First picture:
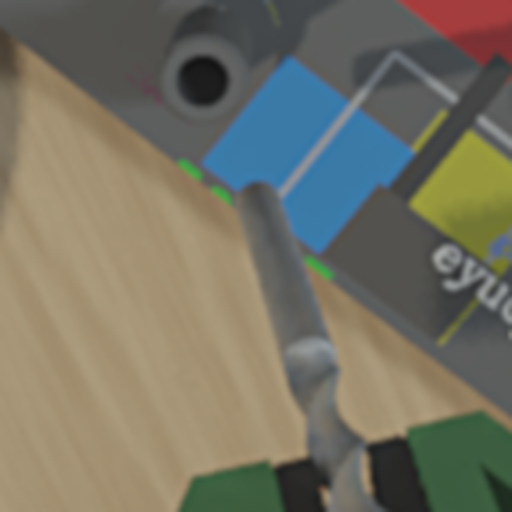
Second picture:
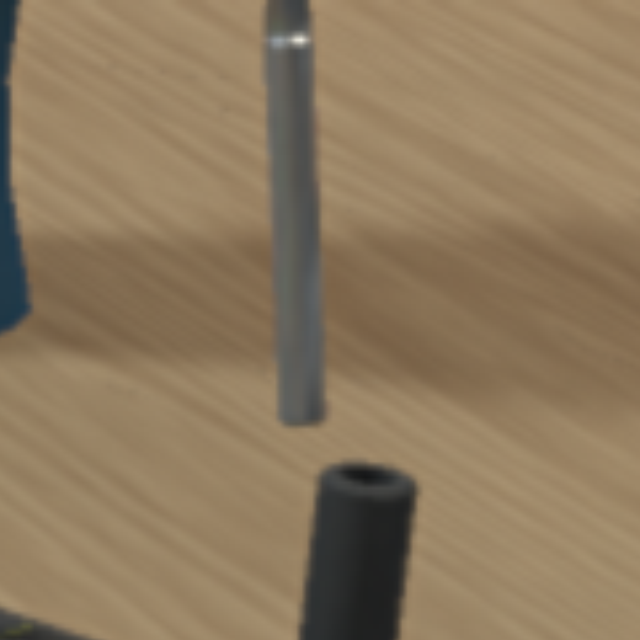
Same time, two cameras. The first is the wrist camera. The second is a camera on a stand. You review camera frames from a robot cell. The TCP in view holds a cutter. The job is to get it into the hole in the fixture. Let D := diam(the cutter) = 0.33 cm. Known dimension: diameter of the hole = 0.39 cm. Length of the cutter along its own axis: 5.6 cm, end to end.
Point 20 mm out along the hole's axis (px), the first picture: (187, 141)
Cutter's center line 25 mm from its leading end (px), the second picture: (288, 40)
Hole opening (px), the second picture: (368, 475)
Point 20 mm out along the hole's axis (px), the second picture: (406, 175)
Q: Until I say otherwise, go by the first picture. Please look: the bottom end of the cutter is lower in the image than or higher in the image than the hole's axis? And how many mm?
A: Lower, 9 mm
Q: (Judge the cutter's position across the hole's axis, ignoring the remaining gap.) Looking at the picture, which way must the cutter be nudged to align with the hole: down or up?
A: Up
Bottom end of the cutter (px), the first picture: (256, 200)
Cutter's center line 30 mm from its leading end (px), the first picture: (323, 403)
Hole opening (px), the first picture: (202, 81)
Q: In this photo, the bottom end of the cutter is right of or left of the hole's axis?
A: Right
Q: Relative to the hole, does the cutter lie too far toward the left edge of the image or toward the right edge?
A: It lies too far toward the right edge.
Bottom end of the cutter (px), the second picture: (303, 424)
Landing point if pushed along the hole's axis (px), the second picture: (302, 430)
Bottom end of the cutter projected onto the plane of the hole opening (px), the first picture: (257, 198)
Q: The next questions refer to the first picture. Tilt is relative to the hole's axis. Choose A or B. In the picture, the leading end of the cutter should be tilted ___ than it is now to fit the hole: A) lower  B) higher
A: A
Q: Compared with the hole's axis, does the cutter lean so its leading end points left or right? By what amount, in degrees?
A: Left, 9°
